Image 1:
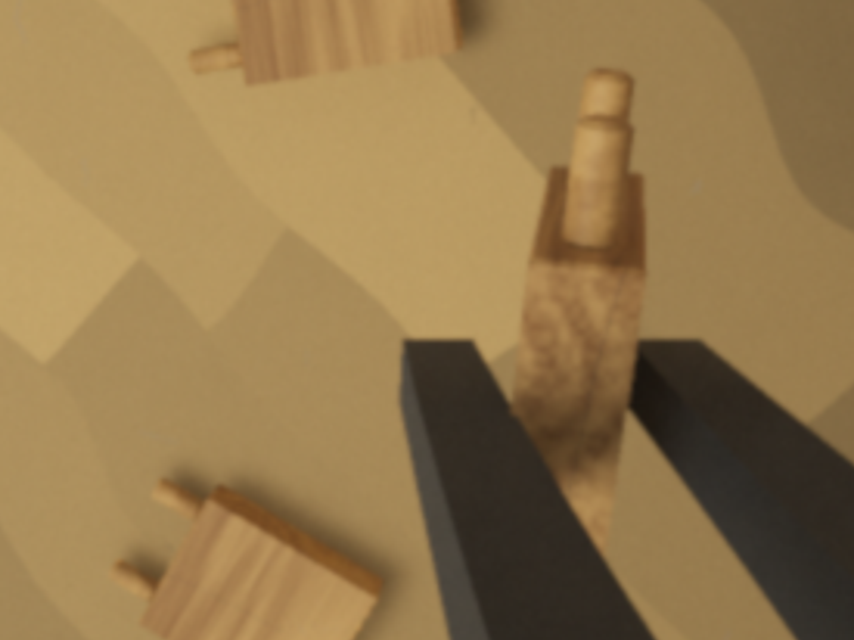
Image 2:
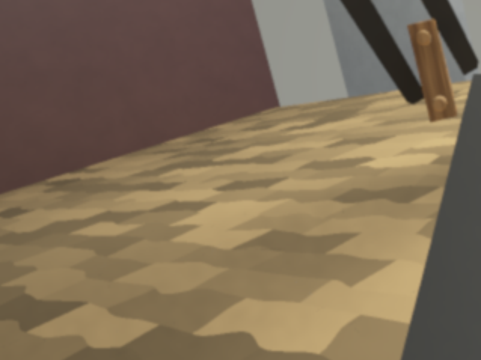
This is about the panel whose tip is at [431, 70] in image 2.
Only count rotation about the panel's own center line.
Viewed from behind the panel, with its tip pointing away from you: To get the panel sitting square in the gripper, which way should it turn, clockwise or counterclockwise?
Clockwise

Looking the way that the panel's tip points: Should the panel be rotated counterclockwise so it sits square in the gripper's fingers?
No

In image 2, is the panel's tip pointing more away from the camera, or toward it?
Toward

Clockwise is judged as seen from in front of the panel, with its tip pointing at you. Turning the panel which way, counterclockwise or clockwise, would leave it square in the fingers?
Counterclockwise

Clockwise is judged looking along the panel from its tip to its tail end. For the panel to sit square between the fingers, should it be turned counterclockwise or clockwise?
Counterclockwise
